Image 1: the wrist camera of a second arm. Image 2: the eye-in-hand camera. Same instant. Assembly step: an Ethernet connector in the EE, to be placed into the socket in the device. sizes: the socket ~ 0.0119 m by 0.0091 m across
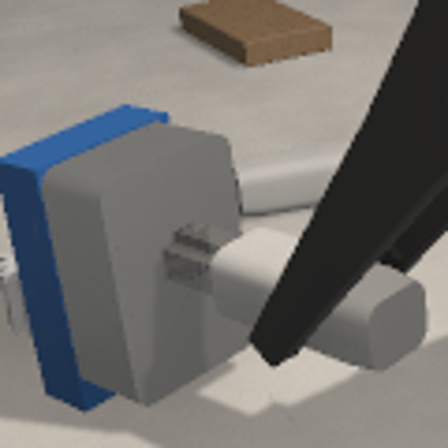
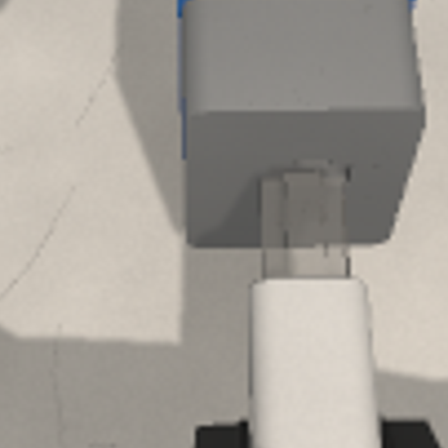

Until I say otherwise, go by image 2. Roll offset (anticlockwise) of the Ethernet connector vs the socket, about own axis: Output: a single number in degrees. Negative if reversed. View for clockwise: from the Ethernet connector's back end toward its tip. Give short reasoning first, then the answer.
Across its tip, its midline runs from [260, 187] to [341, 185]
Matched to the socket, that would run from [260, 186] to [341, 186]
So it's rolled about 2° anticlockwise
Answer: +2
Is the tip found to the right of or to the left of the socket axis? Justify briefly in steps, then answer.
Tip at [301, 186], socket at [308, 176]
Gap along the axis ≈ 2.0 mm
Pushed straight in, it lands at [300, 172]
Its miss has a component of 8.4 px to the left
Scale that way ≈ 6.96 px/mm
Offset = 8.4 / 6.96 = 1.2 mm
Answer: Left
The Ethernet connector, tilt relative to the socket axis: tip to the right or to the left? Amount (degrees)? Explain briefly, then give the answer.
Tip at [301, 186]
30 mm back along its center line: [312, 412]
If it were straight, that would be at [316, 411]
The difference has a component of 3.8 px to the left
At about 7.89 px/mm, that's 3.8 / 7.89 = 0.5 mm
Its back end leans asin(0.5 / 30) = 1° that way, so its tip points to the right
Answer: Right, 1°
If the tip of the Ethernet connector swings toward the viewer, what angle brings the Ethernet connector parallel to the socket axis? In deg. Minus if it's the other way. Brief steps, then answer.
If it were straight, the Ethernet connector would be seen about 66° from end-on
It's seen about 67° from end-on
Its back end leans 67 - 66 = 1° away from the viewer, so its tip points toward the viewer
Answer: -1
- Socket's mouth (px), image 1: [187, 253]
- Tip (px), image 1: [188, 252]
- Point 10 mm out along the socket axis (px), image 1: [222, 264]
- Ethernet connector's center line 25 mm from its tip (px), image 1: [281, 284]
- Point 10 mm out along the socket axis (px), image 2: [313, 244]
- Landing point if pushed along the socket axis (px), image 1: [181, 250]
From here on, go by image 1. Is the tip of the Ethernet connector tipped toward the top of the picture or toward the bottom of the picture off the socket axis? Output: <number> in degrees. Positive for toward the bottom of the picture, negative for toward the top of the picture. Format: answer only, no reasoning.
-1
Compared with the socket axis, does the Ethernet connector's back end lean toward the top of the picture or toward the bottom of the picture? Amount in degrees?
Down, 1°
